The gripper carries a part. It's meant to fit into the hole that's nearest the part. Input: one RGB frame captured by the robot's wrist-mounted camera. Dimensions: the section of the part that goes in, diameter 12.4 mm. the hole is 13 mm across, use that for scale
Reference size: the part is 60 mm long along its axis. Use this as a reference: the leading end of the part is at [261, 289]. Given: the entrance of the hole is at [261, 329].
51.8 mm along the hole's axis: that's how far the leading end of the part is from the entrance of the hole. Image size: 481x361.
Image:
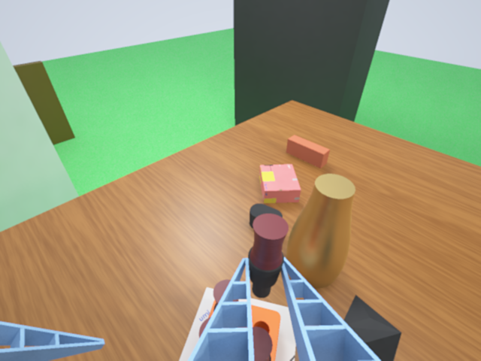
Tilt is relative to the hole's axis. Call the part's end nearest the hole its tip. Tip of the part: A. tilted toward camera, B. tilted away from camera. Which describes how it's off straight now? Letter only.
A
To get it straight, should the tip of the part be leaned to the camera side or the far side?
Lean it 3° to the far side.
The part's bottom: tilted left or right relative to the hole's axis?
Left
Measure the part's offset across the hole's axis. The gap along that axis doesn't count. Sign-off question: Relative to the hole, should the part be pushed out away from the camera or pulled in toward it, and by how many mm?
In toward the camera, 3.4 mm
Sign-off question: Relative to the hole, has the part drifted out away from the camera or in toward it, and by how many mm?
Out away from the camera, 3.4 mm
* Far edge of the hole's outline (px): [262, 320]
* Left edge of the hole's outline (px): [253, 328]
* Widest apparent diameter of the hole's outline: 18 px
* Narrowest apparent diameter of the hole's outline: 16 px
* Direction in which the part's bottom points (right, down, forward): [-0.04, 0.81, 0.59]
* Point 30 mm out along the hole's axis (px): [263, 311]
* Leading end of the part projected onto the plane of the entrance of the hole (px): [257, 324]
